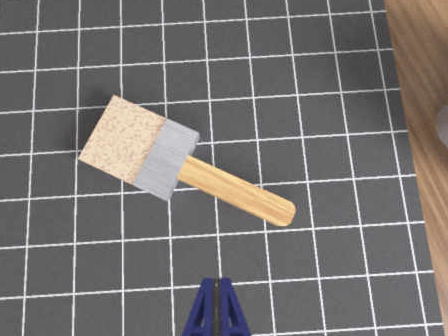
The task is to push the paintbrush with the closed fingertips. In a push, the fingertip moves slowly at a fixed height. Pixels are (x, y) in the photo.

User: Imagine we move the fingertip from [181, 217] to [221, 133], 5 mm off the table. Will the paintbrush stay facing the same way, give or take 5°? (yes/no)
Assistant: no
